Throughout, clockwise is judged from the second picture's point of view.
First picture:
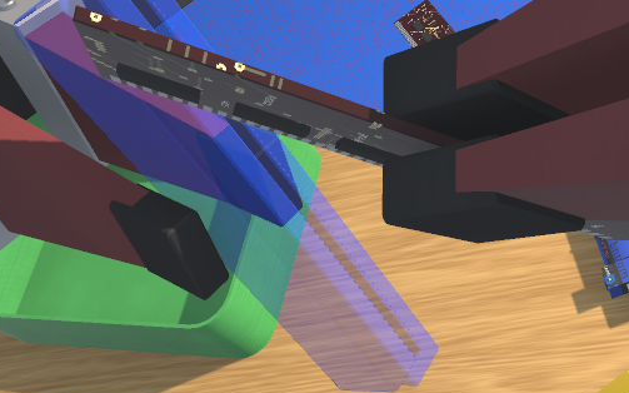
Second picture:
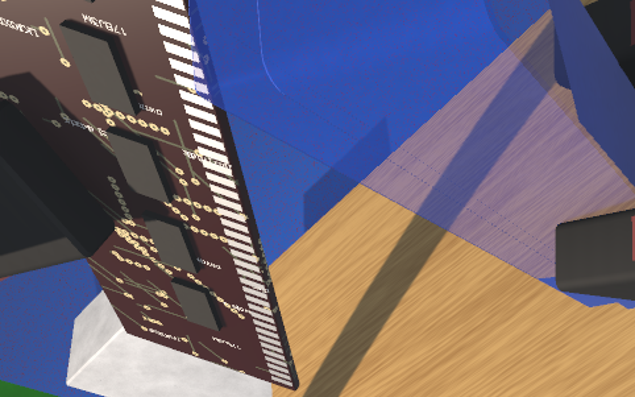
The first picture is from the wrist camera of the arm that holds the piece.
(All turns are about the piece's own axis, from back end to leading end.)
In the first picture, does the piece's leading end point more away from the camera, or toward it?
Away
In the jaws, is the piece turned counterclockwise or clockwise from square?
Counterclockwise
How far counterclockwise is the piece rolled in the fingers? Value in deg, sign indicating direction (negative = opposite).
11.7
